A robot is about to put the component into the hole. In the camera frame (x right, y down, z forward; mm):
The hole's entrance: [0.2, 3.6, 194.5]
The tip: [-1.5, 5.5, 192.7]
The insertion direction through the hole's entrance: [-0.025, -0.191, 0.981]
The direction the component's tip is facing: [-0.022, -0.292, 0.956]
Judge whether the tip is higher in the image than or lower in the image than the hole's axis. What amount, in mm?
Lower, 1.5 mm
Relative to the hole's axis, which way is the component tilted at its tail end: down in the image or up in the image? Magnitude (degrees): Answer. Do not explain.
Down, 6°
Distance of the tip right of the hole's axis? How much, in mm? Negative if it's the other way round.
-1.7
